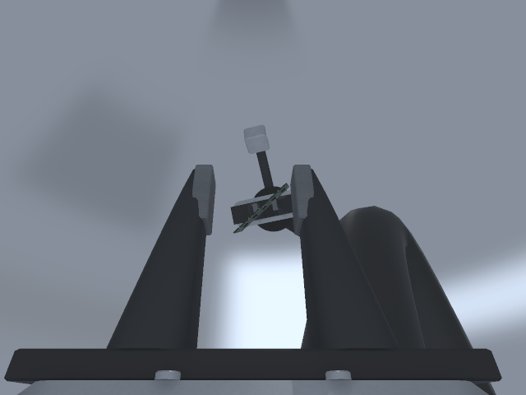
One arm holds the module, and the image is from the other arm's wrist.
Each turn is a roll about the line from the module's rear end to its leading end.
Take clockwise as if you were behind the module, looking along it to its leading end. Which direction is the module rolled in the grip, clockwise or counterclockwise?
clockwise
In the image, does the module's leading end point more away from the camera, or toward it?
toward
